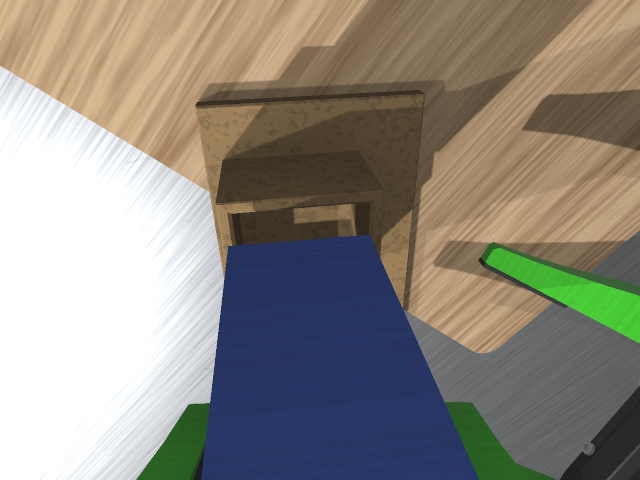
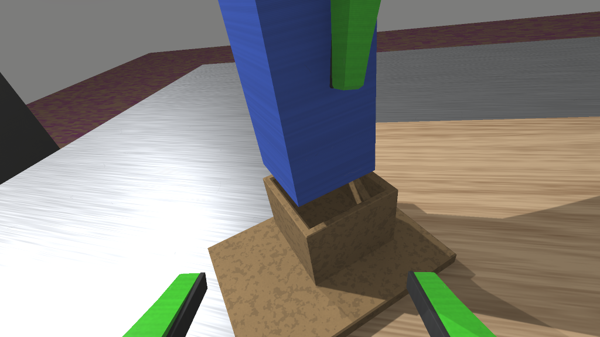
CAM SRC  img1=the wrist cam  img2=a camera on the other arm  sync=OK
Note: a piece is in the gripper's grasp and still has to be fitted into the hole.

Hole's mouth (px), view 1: (305, 267)
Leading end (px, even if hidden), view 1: (302, 293)
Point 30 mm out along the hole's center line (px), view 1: (318, 337)
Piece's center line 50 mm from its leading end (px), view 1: (326, 460)
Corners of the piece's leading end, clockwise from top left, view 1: (233, 247), (364, 236), (360, 332), (248, 344)
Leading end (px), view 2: (315, 168)
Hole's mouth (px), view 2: (325, 183)
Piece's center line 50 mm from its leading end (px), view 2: (299, 54)
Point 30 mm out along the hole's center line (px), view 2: (318, 126)
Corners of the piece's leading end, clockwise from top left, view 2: (267, 166), (327, 141), (370, 172), (300, 206)
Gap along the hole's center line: 9 mm
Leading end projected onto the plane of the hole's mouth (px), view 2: (317, 183)
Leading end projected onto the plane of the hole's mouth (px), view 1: (299, 276)
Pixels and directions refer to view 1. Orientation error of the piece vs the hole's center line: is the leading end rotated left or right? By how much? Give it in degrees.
Right, 1°
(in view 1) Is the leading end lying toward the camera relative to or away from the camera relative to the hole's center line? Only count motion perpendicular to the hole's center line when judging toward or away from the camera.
Away
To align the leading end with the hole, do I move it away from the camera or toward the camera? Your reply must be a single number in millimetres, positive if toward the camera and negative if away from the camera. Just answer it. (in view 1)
+3
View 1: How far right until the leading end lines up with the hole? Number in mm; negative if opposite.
+2
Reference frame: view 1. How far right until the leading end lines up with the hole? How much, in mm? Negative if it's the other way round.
+2
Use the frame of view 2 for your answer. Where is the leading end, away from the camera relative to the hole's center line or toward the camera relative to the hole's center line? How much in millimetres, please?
0 mm
